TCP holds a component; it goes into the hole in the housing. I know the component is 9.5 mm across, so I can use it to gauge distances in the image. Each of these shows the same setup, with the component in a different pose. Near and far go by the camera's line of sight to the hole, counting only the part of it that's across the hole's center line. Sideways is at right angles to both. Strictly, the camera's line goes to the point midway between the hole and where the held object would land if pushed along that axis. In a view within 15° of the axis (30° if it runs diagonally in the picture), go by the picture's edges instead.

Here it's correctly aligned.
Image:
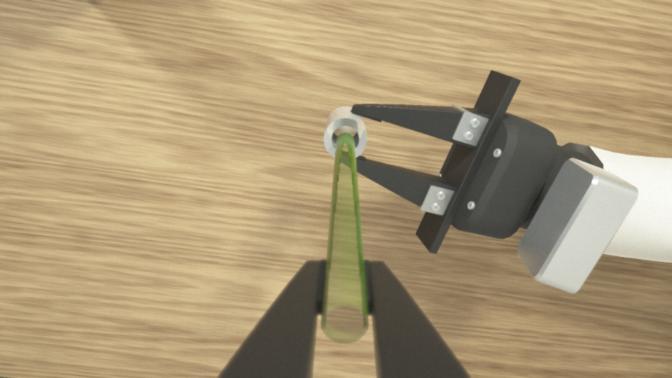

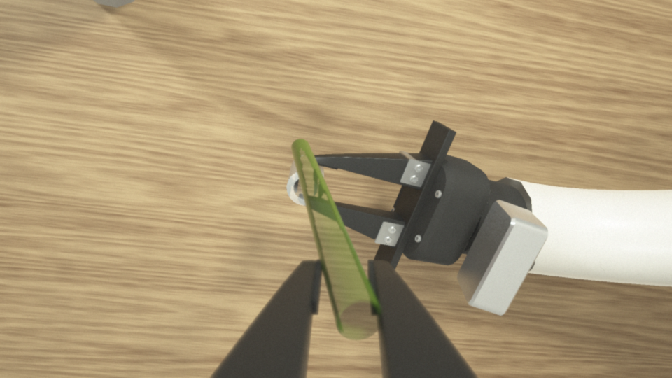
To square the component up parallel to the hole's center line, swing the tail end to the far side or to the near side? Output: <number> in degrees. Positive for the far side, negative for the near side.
2
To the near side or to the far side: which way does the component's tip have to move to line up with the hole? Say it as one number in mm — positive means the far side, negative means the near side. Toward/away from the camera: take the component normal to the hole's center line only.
32.4
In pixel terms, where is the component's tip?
(300, 147)
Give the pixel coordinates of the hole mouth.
(305, 188)

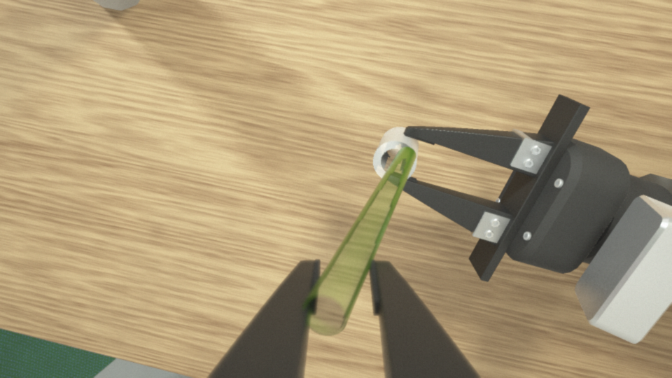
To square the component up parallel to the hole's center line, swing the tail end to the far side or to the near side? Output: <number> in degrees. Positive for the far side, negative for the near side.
2
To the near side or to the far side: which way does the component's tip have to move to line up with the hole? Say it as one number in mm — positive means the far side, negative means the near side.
5.8
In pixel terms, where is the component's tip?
(406, 155)
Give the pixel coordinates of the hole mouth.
(394, 162)

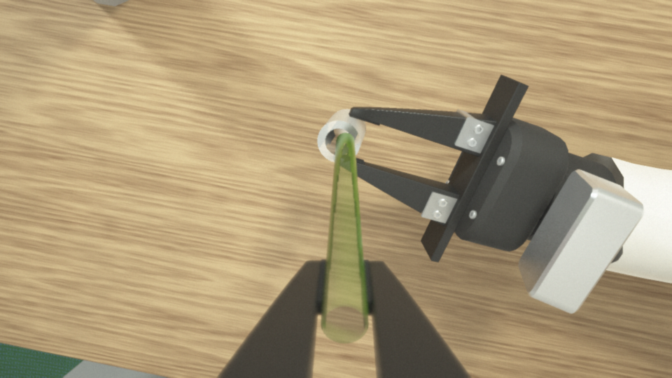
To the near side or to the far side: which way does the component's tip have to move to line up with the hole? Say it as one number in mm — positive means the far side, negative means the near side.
2.9
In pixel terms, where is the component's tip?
(345, 141)
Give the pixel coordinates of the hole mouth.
(338, 142)

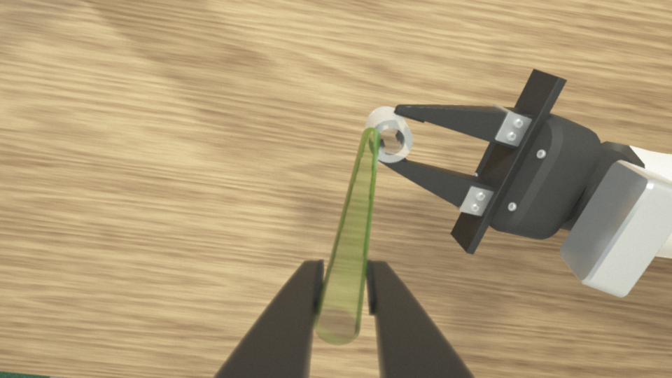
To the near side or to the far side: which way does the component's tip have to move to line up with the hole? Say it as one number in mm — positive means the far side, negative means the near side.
5.9
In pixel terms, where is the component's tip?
(371, 136)
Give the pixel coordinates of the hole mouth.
(390, 141)

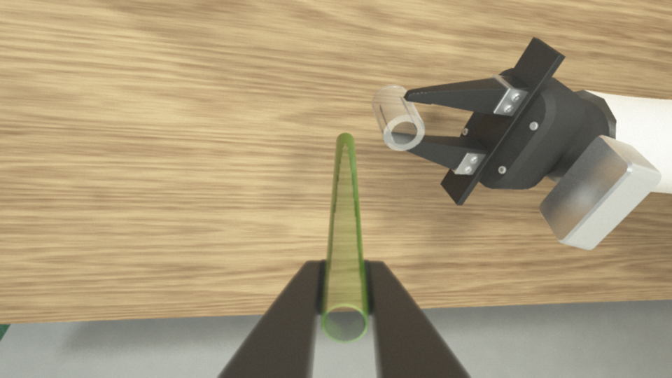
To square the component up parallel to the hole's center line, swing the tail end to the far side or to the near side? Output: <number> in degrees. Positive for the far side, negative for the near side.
21
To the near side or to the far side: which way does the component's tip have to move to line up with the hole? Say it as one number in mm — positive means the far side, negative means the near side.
12.3
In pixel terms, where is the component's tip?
(345, 141)
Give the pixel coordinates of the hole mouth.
(404, 133)

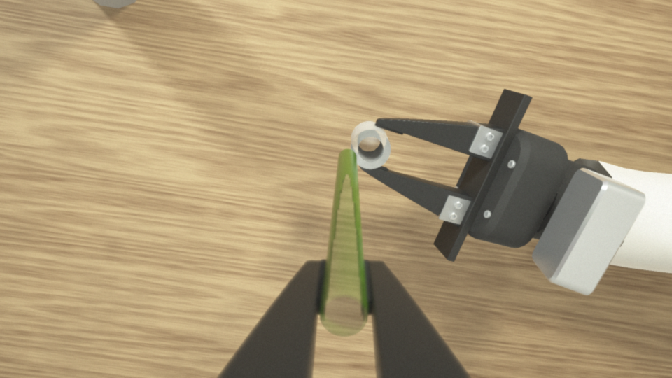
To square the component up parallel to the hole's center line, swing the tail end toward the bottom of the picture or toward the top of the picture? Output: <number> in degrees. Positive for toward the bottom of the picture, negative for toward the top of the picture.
0
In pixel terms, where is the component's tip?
(347, 157)
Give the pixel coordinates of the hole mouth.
(370, 149)

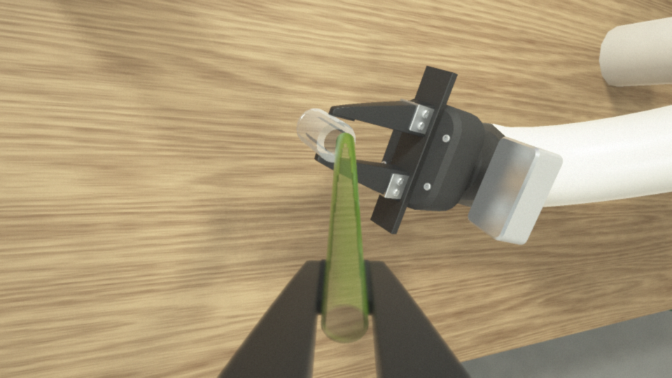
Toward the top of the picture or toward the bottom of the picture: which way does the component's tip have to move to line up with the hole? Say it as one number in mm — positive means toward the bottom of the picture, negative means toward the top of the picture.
3.5
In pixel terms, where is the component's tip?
(345, 141)
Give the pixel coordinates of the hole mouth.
(336, 142)
